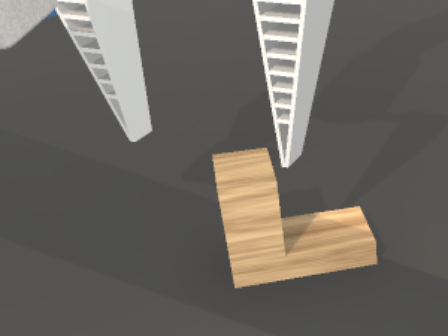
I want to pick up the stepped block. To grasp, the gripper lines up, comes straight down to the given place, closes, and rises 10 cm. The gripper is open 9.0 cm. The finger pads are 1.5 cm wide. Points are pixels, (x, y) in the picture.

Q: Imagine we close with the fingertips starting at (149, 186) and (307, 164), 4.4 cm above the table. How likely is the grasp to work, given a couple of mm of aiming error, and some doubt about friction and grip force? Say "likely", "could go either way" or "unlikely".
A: could go either way
